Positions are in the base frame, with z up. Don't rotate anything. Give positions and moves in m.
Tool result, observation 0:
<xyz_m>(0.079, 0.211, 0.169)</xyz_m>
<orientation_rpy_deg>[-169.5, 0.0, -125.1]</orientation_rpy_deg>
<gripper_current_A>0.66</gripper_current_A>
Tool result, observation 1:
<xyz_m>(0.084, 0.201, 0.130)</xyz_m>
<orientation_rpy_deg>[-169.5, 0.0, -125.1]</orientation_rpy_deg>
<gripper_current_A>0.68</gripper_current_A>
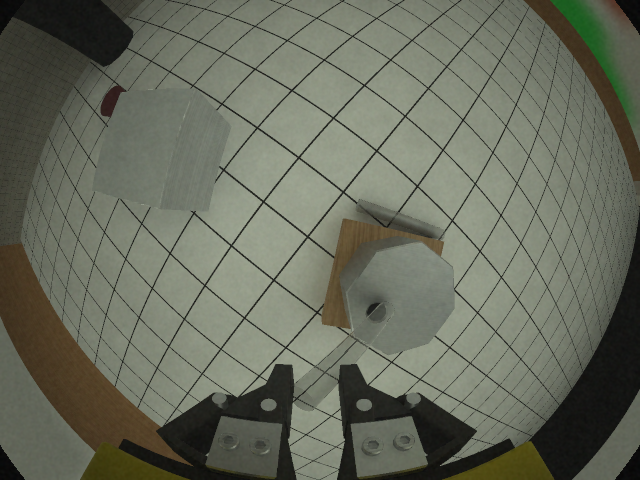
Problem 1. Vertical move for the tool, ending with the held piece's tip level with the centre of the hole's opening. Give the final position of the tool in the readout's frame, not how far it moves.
(0.084, 0.201, 0.125)

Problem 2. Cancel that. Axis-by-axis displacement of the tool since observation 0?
(0.005, -0.010, -0.039)

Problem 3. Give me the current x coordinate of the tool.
0.084

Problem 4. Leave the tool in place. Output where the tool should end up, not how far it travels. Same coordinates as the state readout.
(0.084, 0.201, 0.130)
